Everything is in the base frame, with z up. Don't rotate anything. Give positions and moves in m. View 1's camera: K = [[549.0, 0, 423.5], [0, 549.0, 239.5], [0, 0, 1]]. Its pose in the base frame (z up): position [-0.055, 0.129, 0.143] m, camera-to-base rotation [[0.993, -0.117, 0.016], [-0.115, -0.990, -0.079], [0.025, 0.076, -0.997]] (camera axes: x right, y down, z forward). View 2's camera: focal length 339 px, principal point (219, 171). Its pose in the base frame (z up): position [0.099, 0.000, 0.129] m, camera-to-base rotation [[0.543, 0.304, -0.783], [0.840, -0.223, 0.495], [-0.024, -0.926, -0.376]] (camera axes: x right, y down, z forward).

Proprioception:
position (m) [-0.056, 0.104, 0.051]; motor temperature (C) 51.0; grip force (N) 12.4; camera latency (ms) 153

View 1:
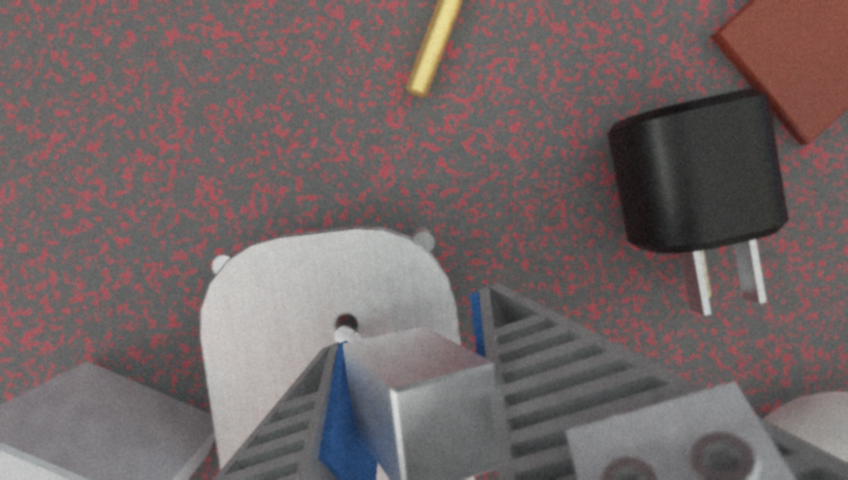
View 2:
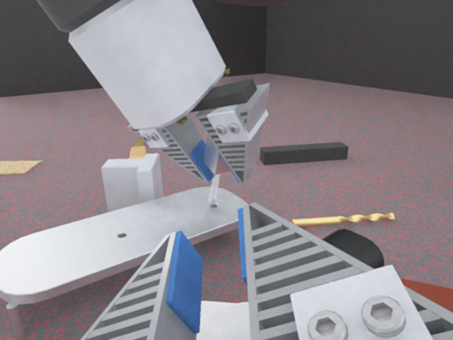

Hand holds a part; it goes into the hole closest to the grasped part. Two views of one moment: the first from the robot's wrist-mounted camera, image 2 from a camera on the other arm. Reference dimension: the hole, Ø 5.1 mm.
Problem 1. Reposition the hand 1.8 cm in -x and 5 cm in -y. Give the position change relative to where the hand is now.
[-0.018, -0.050, 0.000]
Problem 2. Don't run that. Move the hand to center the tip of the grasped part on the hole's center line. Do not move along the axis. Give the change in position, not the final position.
[0.001, 0.001, 0.000]
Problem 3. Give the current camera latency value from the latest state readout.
153 ms
